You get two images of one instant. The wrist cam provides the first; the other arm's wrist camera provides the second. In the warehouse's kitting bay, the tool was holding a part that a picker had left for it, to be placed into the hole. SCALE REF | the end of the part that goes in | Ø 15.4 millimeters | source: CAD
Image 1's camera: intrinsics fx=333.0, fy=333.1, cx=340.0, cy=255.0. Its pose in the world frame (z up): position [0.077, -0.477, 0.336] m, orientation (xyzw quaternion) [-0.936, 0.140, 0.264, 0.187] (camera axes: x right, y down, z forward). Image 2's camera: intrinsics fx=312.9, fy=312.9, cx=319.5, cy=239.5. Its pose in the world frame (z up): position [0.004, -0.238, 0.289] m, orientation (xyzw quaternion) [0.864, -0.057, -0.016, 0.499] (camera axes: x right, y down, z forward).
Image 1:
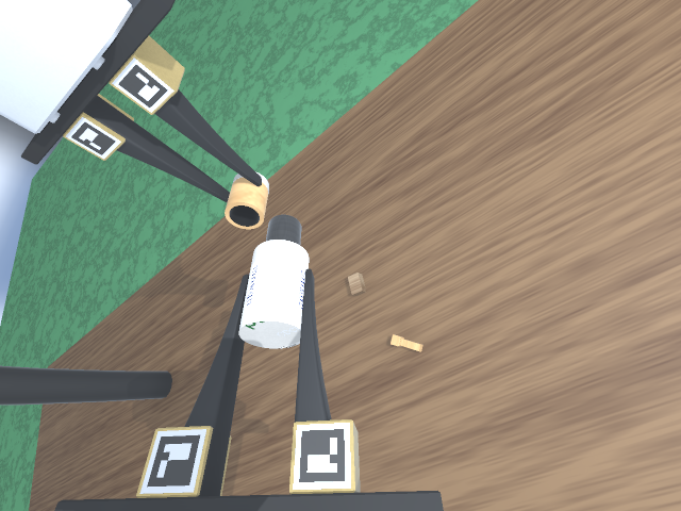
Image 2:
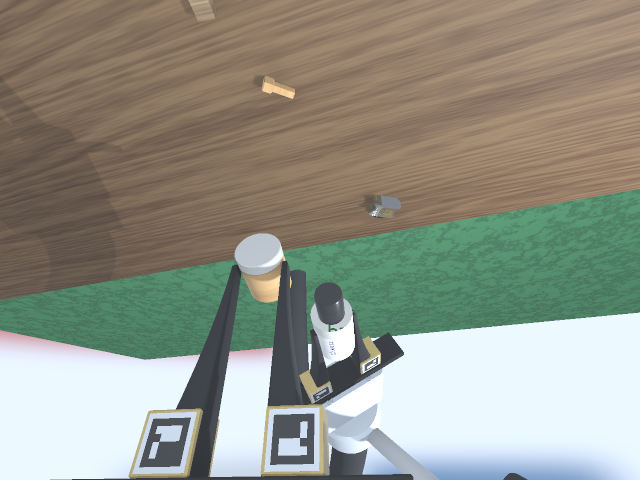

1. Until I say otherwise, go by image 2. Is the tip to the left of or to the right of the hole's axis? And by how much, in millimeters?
right, 26.5 mm

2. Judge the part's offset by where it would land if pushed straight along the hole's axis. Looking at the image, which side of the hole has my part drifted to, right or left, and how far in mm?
Right, 26.5 mm
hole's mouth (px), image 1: (244, 216)
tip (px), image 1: (285, 225)
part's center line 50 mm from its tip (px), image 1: (273, 323)
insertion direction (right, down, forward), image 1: [-0.02, -0.79, 0.62]
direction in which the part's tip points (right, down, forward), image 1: [-0.02, -0.79, 0.62]
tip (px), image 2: (328, 293)
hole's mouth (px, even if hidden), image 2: (270, 284)
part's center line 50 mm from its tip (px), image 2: (335, 339)
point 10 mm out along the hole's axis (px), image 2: (275, 296)
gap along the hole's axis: 17.2 mm
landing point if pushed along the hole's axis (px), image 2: (324, 272)
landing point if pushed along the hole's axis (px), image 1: (288, 200)
